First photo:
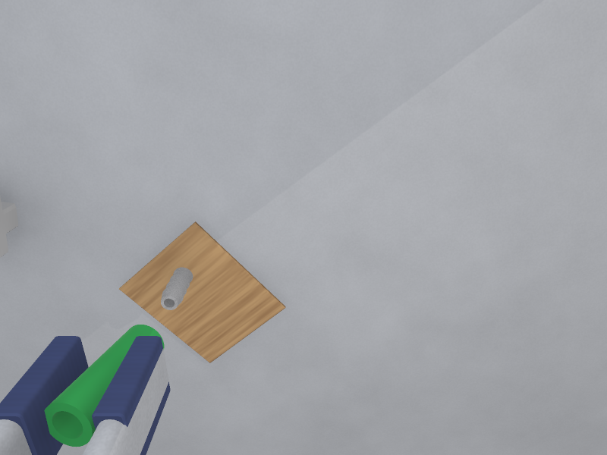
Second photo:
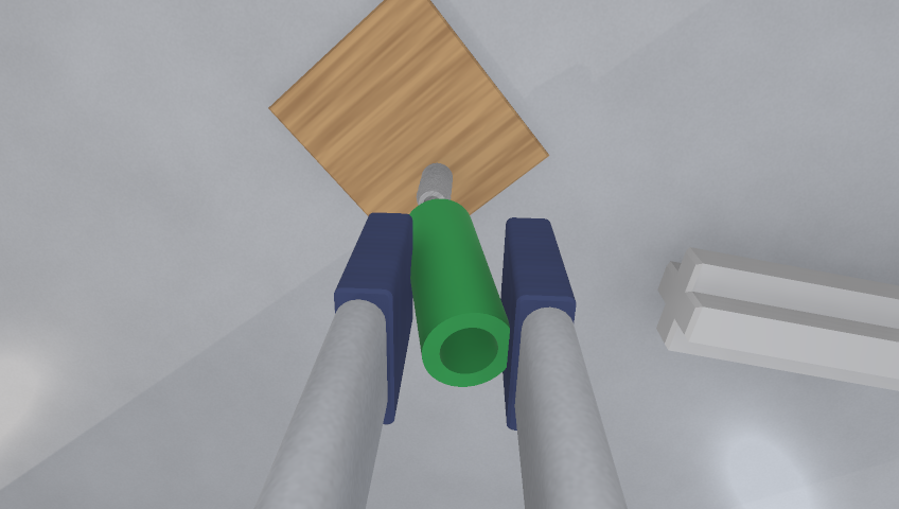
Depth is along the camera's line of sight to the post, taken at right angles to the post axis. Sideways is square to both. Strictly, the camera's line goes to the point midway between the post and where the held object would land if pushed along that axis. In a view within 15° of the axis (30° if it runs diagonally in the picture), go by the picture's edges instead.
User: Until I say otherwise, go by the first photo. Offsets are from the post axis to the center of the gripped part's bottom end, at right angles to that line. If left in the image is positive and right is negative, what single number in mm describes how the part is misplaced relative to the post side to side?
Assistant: +1.2 mm
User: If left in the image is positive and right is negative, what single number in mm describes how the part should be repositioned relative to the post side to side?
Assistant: -1.2 mm
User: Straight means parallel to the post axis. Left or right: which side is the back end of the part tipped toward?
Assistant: Left
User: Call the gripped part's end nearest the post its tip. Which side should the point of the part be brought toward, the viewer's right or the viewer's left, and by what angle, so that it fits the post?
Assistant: The viewer's left, 12°
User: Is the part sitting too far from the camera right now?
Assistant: Yes
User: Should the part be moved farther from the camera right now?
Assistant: No
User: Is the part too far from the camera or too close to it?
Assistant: Too far from the camera, by 3.1 mm.
